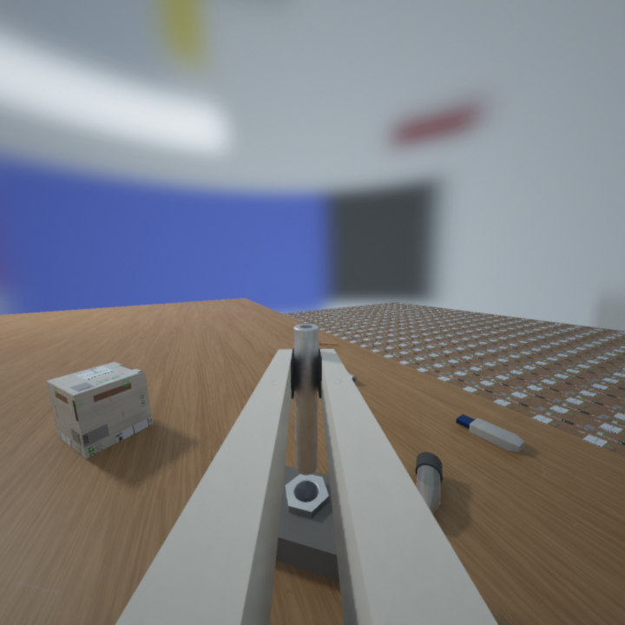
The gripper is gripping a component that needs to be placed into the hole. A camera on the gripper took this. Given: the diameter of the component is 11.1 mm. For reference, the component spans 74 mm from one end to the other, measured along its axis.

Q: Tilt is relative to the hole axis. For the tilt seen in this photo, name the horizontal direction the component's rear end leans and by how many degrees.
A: Right, 2°
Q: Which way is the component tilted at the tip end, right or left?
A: Left
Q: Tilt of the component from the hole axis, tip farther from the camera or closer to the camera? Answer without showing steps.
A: Farther
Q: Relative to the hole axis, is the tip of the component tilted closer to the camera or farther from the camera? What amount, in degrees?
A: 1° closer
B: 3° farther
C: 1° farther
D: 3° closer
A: B
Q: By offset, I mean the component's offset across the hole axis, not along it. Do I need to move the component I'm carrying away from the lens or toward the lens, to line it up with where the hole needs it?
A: I need to move it away from the lens.
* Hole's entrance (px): x=306, y=490
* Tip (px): x=306, y=465
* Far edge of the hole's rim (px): x=306, y=480
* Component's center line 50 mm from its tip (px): x=306, y=375
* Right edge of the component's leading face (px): x=317, y=465
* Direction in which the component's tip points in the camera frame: [0.00, 0.98, 0.21]
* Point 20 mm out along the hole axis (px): x=305, y=458
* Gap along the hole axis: 23.8 mm
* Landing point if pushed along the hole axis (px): x=308, y=505
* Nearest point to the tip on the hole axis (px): x=304, y=452
